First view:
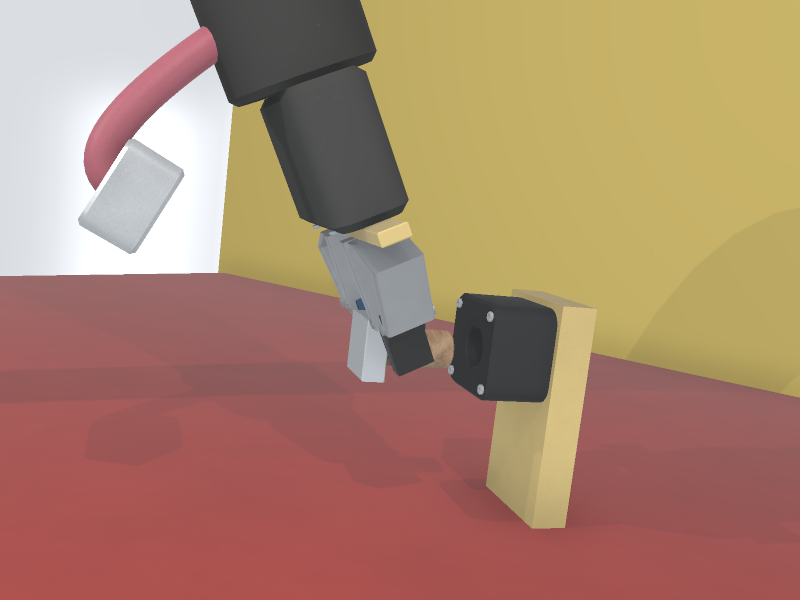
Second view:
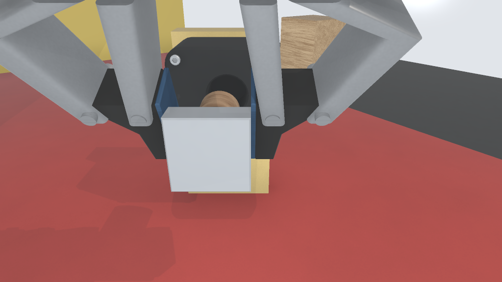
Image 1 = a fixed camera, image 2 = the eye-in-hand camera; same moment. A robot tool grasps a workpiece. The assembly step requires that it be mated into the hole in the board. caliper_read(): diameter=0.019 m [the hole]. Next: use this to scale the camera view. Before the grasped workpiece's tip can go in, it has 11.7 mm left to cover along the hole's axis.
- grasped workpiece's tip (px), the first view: (447, 349)
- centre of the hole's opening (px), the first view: (473, 346)
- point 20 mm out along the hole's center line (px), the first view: (433, 344)
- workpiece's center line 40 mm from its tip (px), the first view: (364, 344)
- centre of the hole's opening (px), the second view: (227, 95)
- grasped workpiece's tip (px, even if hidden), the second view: (220, 109)
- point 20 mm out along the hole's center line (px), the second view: (223, 110)
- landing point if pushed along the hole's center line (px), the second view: (222, 100)
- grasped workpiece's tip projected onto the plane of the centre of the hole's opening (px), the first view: (471, 350)

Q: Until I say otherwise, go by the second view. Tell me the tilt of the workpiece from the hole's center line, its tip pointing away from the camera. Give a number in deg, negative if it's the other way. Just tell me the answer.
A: 0

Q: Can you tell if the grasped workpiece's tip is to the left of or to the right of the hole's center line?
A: left

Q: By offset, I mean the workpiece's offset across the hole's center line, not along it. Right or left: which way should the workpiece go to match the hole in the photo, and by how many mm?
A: Right, 2 mm

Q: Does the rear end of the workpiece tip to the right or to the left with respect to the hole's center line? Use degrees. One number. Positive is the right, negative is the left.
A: 0

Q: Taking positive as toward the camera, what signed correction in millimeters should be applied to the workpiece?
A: +3 mm

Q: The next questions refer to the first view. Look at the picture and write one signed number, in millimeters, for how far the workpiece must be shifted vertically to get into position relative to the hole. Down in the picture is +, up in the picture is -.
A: -2 mm

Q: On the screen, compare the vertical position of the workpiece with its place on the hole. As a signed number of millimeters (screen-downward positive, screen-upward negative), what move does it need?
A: -2 mm
